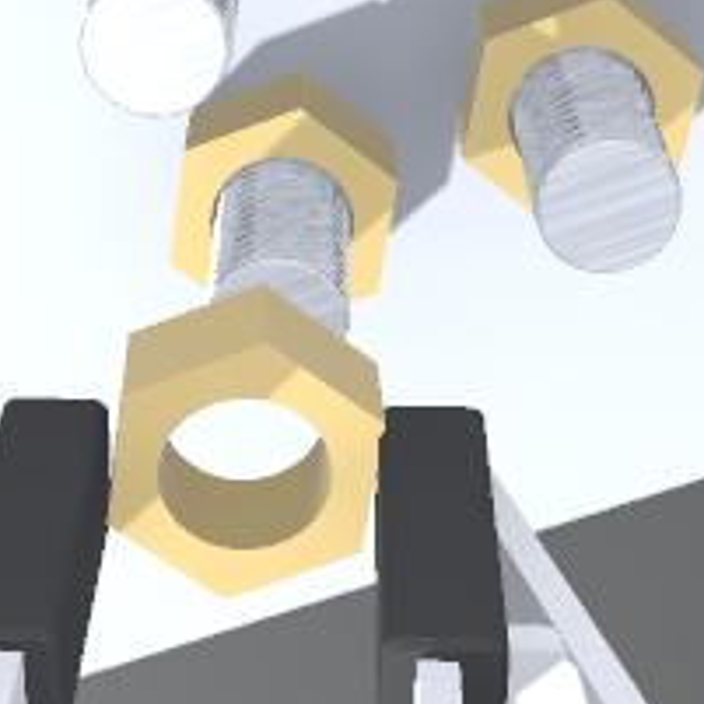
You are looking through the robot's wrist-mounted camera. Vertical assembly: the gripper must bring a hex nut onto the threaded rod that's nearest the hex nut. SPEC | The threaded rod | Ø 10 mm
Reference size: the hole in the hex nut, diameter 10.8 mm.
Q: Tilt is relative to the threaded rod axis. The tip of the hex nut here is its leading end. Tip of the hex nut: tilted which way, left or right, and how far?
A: 3° to the left
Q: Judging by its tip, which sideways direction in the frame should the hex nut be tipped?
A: Right
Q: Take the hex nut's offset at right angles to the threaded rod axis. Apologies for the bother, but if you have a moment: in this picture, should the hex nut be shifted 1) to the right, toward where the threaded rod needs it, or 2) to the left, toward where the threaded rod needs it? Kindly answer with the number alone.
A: 1
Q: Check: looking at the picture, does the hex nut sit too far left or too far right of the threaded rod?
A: Too far left
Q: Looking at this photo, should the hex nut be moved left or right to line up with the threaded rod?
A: It should be moved right.
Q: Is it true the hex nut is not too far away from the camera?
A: No
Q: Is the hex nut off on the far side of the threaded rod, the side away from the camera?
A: Yes
